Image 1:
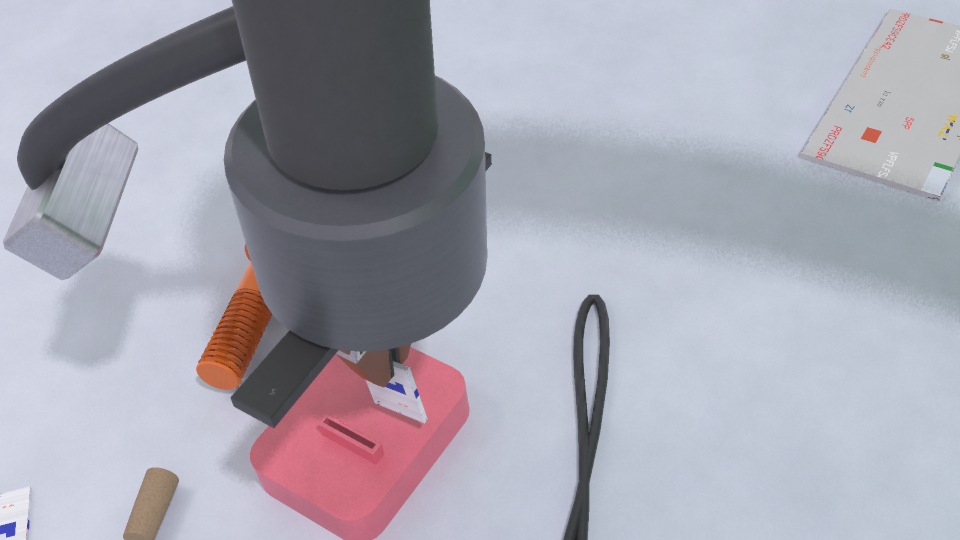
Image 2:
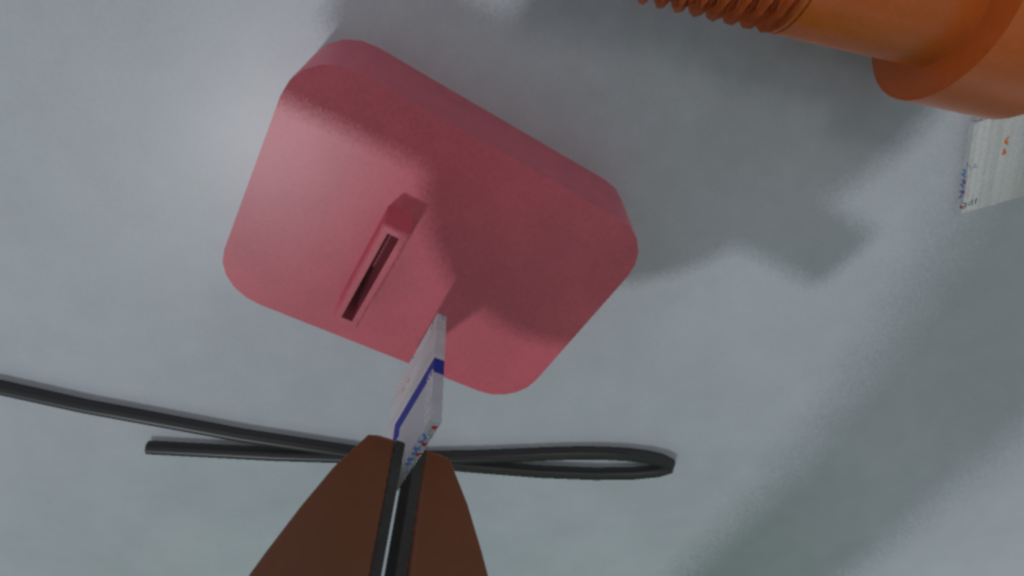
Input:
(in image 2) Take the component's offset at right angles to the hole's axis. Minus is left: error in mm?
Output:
14 mm

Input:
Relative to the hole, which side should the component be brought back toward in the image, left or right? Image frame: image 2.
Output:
Left

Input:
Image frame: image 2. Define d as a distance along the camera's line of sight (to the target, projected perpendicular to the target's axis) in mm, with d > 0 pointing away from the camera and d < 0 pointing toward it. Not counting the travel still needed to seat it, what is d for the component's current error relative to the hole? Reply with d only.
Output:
17

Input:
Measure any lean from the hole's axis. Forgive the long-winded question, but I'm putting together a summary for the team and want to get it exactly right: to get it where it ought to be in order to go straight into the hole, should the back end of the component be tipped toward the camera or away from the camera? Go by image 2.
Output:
Away

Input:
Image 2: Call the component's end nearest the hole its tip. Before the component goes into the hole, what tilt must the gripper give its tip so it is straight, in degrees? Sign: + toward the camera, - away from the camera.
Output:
+5.6°

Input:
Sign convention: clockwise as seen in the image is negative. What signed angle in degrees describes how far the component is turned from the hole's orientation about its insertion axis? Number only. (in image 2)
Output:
2.4
